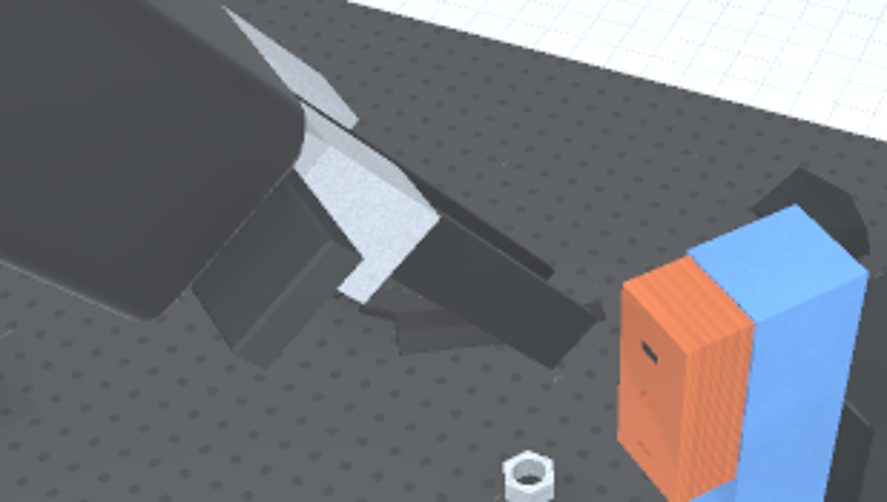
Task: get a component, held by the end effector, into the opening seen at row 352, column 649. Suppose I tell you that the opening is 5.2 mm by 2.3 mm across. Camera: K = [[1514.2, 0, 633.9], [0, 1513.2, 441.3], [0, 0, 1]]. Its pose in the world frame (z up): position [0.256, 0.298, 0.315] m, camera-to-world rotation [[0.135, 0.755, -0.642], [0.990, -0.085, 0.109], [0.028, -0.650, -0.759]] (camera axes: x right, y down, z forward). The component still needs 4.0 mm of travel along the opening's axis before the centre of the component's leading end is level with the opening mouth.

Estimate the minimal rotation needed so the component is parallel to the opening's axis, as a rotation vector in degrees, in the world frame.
[2, 1, 21]
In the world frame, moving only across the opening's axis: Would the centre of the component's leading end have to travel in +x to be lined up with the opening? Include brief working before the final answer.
Move down in the image ≈ 10.7 mm, along [0.70, 0.33, -0.63]
Move away from the camera ≈ -3.4 mm, along [-0.57, -0.27, -0.77]
x: 10.7 × 0.7 + -3.4 × -0.57 = 9.4 mm
Answer: Yes
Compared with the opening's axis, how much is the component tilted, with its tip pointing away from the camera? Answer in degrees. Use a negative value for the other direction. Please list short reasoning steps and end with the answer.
If it were straight, the component would be seen about 67° from end-on
It's seen about 80° from end-on
Its back end leans 80 - 67 = 13° away from the camera, so its tip points towards the camera
Answer: -13
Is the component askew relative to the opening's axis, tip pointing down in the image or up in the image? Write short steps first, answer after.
Tip at (603, 311)
30 mm back along its center line: (447, 328)
If it were straight, that would be at (466, 370)
The difference has a component of 46.9 px up in the image
At about 5.35 px/mm, that's 46.9 / 5.35 = 8.8 mm
Its back end leans asin(8.8 / 30) = 17° that way, so its tip points down in the image
Answer: Down
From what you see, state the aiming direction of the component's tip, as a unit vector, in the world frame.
[-0.08, 1.00, -0.03]
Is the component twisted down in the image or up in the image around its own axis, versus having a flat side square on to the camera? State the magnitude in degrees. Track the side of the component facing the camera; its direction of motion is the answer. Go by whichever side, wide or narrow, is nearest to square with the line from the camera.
Can't tell exactly from this view: probably between 0° and 57° down. A closer look or another angle would help.
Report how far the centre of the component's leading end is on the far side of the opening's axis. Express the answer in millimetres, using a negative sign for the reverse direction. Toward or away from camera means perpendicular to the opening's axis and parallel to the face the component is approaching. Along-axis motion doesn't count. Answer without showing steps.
3.4
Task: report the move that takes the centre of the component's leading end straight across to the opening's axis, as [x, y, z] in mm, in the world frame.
[9.4, 4.4, -4.1]
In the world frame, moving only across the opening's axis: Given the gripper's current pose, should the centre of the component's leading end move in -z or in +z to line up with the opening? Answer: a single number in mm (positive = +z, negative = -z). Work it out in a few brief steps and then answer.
Move down in the image ≈ 10.7 mm, along [0.70, 0.33, -0.63]
Move away from the camera ≈ -3.4 mm, along [-0.57, -0.27, -0.77]
z: 10.7 × -0.63 + -3.4 × -0.77 = -4.1 mm
Answer: -4.1
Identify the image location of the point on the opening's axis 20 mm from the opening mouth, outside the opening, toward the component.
(560, 392)
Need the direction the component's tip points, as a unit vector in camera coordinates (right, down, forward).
[0.98, -0.12, 0.18]
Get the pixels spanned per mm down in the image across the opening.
5.2
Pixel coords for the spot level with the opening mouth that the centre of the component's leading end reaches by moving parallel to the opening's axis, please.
(620, 304)
